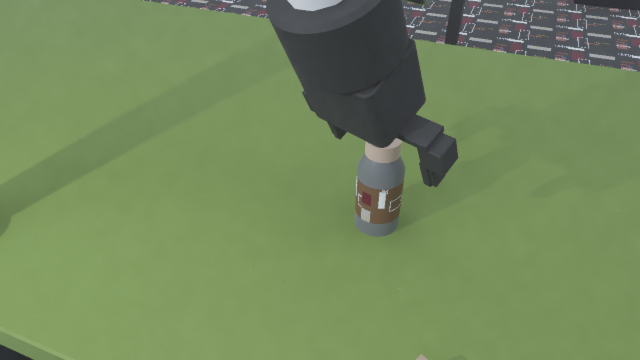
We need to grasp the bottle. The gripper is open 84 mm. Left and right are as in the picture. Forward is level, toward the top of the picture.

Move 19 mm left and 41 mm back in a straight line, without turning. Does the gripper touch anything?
No.
